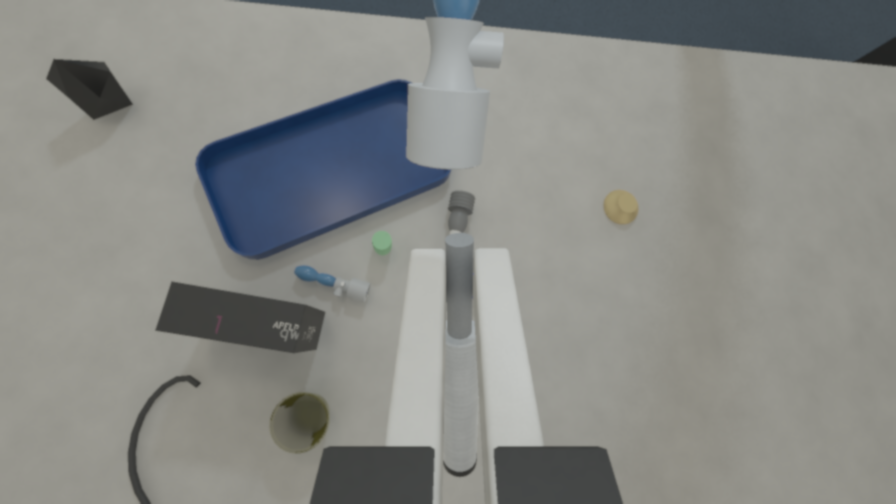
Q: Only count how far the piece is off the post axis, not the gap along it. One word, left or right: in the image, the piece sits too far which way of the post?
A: left
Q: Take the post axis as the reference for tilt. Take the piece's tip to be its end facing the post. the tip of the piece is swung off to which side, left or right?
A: left
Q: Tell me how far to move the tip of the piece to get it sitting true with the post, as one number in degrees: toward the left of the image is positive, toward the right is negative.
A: -5.3°
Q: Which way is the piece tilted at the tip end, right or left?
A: Left
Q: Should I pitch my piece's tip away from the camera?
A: Yes.
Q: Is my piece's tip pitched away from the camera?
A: No.
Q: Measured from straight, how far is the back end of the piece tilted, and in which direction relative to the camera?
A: 4.6°, away from the camera
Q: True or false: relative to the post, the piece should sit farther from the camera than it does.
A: True
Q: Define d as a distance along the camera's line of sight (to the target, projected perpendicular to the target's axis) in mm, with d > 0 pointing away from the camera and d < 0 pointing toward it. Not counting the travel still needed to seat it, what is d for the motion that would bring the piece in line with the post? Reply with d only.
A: 9
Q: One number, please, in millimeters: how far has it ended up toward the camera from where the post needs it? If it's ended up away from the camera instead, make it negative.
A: +9 mm
